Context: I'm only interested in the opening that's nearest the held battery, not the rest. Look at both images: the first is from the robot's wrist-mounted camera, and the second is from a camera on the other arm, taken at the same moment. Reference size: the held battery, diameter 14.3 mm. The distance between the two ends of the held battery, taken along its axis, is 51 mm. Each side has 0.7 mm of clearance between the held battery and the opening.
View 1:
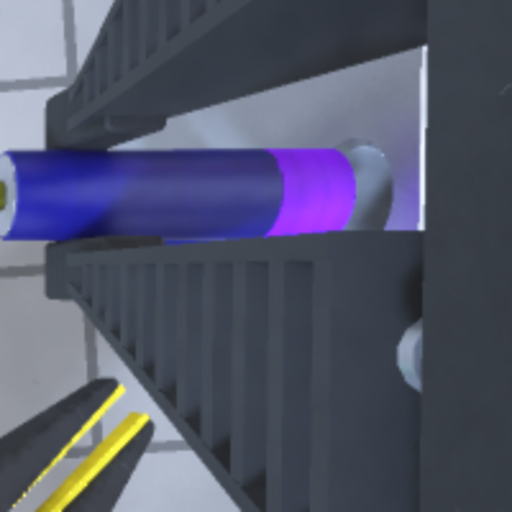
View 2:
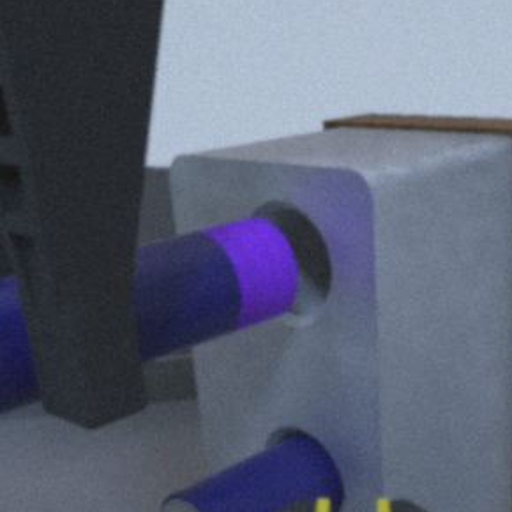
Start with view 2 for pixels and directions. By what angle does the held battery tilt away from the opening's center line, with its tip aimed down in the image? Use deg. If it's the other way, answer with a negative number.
0
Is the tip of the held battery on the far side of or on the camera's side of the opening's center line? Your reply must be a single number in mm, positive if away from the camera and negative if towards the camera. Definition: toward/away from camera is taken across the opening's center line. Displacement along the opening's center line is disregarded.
0.3
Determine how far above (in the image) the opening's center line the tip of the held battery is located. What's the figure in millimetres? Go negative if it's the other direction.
0.6
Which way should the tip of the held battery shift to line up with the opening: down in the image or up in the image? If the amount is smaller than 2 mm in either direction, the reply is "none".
none
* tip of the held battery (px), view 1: (326, 194)
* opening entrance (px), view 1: (350, 197)
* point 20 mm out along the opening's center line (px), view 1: (219, 197)
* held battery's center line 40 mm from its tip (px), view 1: (66, 195)
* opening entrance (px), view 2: (285, 265)
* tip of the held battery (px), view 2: (263, 267)
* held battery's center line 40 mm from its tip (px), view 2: (7, 344)
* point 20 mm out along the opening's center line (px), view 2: (177, 298)
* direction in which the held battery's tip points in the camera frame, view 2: [0.66, -0.36, 0.66]
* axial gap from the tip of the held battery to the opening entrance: 3.9 mm
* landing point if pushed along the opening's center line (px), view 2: (283, 262)
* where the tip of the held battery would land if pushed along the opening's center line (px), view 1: (352, 194)
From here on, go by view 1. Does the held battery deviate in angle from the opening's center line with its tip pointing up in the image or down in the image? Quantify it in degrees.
0°
